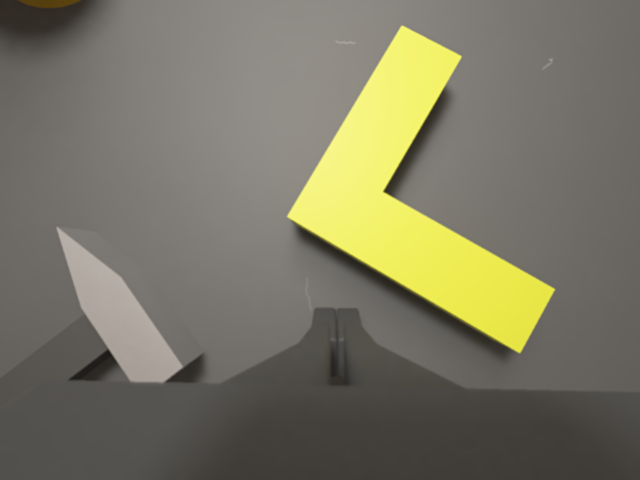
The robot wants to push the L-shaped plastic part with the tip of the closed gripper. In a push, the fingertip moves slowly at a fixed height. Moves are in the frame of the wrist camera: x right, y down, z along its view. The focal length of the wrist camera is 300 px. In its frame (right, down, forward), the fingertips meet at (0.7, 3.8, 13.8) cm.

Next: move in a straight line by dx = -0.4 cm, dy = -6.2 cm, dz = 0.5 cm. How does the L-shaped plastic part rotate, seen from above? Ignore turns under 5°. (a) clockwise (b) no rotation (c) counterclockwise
a

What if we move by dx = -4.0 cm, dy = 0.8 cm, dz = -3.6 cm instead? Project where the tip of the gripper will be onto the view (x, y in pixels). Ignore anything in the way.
(225, 375)

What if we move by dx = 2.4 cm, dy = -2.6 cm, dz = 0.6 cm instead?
(385, 265)

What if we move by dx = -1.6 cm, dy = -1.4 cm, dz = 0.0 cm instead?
(301, 293)

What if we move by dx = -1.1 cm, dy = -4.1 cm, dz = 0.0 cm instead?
(313, 233)
